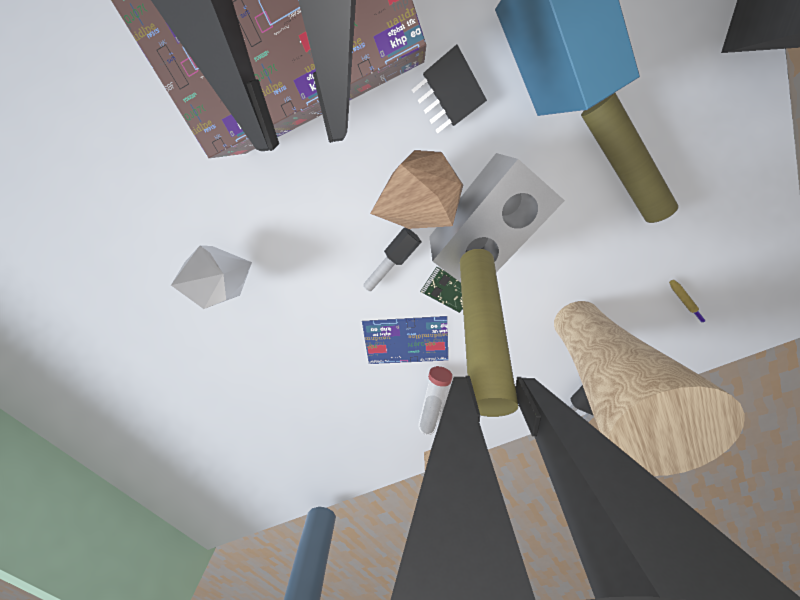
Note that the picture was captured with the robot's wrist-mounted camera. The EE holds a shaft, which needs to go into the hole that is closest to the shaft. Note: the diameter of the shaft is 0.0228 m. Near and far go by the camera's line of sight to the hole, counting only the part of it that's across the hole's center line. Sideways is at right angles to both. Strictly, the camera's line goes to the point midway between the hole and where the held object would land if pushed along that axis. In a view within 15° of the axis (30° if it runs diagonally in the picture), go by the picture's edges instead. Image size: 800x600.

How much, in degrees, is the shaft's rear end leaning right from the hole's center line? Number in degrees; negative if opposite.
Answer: -13
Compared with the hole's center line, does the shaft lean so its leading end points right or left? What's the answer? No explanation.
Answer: right
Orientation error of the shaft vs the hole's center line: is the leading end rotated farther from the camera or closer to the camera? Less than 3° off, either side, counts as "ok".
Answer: closer
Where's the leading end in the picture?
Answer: (476, 261)
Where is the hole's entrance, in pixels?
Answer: (482, 253)
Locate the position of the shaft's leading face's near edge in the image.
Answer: (469, 250)
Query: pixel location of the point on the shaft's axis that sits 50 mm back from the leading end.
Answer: (483, 320)
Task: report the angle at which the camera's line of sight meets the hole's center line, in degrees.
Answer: 22°
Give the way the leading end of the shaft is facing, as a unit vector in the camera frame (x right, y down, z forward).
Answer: [0.07, -0.76, 0.65]
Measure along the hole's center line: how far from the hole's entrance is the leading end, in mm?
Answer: 9.2 mm
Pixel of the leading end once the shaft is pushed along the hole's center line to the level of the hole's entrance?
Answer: (474, 257)
